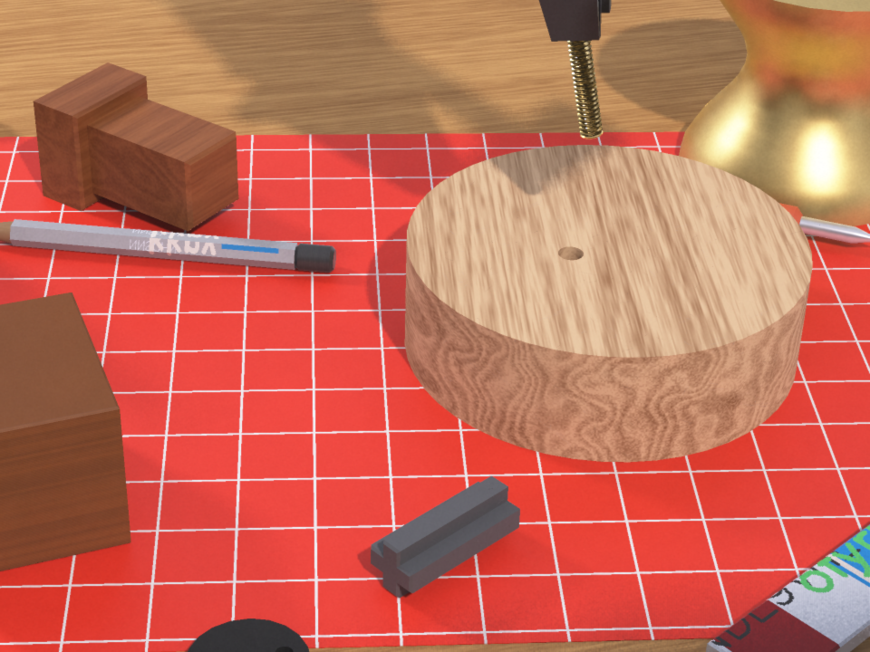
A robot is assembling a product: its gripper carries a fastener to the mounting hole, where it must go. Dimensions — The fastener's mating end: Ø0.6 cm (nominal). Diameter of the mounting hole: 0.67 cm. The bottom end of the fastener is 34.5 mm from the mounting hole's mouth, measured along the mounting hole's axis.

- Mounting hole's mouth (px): [570, 253]
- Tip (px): [591, 134]
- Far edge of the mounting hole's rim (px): [571, 246]
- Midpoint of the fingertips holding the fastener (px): [581, 24]
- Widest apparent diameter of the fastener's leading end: 23 px
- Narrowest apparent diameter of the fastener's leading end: 9 px
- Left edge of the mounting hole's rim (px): [558, 252]
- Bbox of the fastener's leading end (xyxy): [580, 130, 603, 139]
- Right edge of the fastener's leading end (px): [603, 133]
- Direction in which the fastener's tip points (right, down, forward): [0.16, 0.87, 0.46]
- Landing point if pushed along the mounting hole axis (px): [582, 250]

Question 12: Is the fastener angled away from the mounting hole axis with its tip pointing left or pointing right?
Right

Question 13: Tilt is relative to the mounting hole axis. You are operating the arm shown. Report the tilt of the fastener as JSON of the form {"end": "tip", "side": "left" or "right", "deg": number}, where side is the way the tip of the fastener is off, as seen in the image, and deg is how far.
{"end": "tip", "side": "right", "deg": 11.3}

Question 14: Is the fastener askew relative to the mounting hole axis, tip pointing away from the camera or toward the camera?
Toward

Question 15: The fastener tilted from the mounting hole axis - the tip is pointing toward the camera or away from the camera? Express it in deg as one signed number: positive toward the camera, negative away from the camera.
4.9

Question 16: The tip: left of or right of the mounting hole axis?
Right

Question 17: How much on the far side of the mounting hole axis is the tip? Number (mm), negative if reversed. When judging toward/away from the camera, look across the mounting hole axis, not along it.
2

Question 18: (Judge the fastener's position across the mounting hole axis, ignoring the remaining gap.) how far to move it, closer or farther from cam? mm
closer, 2 mm
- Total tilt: 12.3 degrees
